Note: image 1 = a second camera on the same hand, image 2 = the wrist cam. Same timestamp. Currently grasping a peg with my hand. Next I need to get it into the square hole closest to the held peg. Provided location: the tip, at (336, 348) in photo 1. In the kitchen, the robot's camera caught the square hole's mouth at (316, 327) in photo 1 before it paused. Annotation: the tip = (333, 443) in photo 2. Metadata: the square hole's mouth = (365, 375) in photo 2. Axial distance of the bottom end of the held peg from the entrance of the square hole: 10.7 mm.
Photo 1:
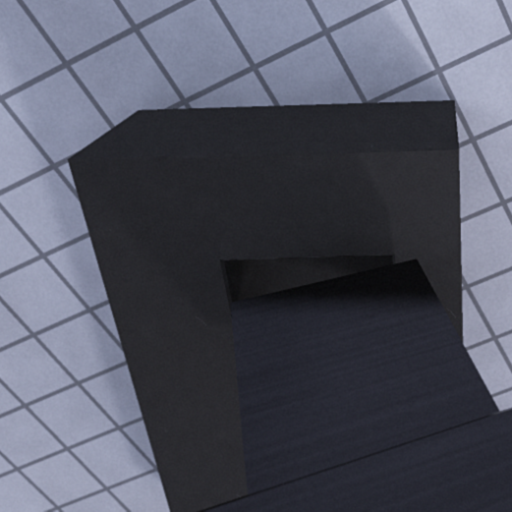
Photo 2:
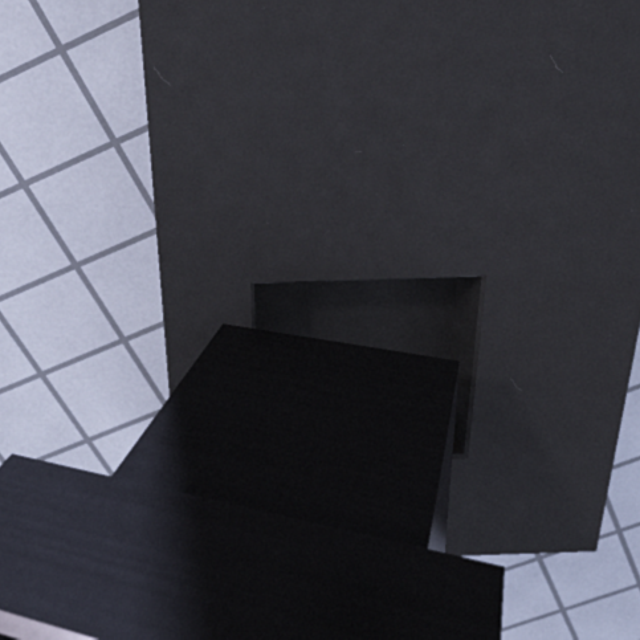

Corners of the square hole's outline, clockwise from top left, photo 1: (222, 261), (392, 256), (401, 387), (248, 392)
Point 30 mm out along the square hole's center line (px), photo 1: (283, 446)
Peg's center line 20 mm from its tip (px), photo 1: (361, 433)
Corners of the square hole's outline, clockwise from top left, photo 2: (254, 285), (482, 278), (464, 456), (259, 463)
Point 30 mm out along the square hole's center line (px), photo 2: (402, 532)
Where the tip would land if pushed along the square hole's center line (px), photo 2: (325, 394)
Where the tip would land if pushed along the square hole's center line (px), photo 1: (344, 313)

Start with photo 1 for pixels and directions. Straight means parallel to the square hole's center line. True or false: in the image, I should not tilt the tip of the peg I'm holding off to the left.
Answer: True

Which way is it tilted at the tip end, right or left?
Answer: left

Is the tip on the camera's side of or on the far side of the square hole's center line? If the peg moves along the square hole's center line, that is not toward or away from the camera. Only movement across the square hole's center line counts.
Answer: Camera's side

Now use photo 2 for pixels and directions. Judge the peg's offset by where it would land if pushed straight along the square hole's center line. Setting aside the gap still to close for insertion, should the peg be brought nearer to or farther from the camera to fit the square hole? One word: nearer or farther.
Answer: nearer

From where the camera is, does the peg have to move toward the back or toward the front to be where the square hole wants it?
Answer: front
